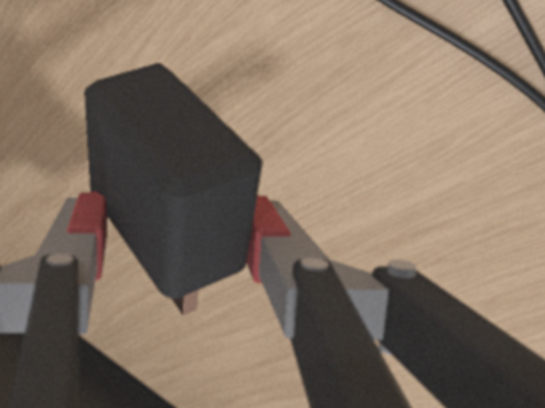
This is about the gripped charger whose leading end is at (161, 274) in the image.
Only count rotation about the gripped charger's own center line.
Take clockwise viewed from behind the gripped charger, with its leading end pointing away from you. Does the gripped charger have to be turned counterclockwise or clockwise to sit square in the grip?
clockwise
